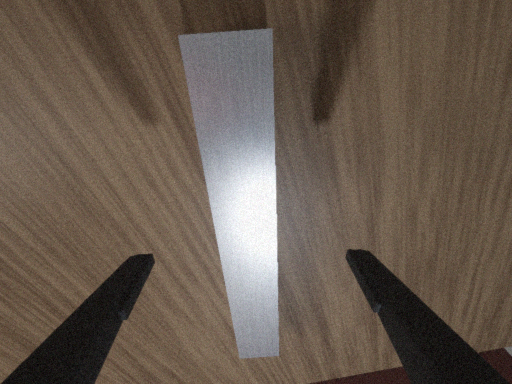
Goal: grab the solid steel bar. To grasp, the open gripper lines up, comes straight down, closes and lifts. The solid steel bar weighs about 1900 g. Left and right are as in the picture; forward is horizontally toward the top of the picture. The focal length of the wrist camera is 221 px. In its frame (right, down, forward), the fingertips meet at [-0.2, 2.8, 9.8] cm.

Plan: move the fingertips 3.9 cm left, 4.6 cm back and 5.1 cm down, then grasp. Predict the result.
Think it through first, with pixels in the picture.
Open fingertips: [140, 252] and [255, 250]
Their height above the table: 1.2 cm
Way in: a finger hits the solid steel bar at [258, 258].
Answer: A finger hits the solid steel bar on the way in.

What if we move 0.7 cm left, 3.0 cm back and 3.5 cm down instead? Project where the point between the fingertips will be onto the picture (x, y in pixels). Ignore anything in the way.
[239, 250]

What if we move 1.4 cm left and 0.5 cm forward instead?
[218, 247]
